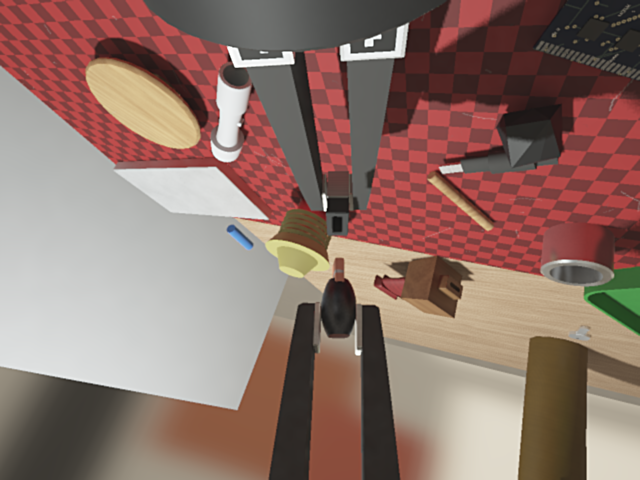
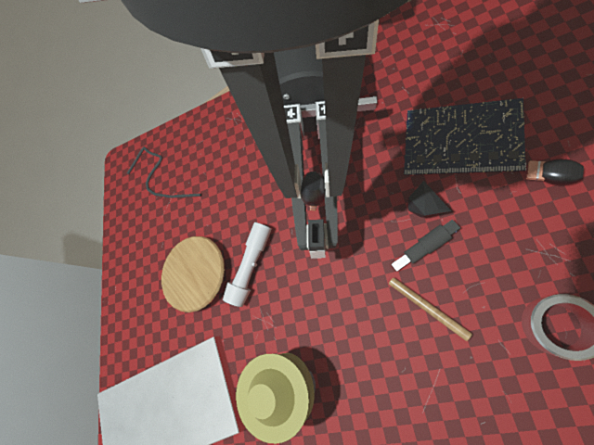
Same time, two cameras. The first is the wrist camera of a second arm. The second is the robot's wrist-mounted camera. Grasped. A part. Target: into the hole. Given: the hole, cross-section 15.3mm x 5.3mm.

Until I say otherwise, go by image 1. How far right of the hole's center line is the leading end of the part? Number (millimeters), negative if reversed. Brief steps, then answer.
Tip at (337, 263), hole at (337, 225)
Gap along the axis ≈ 28.2 mm
Pushed straight in, it lands at (339, 212)
Its miss has a component of 1.2 px right
Scale that way ≈ 1.97 px/mm
Offset = 1.2 / 1.97 = 0.6 mm
=> 0.6
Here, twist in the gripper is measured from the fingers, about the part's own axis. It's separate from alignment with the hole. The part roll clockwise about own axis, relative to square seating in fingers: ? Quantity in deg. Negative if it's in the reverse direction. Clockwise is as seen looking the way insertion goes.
7
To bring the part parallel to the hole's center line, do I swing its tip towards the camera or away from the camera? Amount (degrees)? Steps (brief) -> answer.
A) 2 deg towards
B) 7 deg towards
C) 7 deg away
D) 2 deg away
If it were straight, the part would be seen about 63° from end-on
It's seen about 70° from end-on
Its tail end leans 70 - 63 = 7° away from the camera, so its tip points towards the camera
=> C
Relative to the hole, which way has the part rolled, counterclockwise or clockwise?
Clockwise
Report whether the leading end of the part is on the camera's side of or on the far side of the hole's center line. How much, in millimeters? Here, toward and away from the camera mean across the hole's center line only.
11.7 mm to the camera's side
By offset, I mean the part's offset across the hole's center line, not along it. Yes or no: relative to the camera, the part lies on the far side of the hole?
No
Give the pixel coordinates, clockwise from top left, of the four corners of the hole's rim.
(332, 216), (342, 216), (342, 232), (332, 232)
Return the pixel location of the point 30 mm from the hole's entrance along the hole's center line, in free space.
(336, 277)
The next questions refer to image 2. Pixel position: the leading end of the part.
(314, 201)
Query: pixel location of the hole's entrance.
(315, 232)
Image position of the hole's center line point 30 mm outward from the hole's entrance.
(313, 215)
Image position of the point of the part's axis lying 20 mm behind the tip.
(313, 189)
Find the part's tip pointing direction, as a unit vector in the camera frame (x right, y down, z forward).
[0.08, 0.29, 0.95]
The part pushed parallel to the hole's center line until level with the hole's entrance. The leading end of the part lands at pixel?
(316, 218)
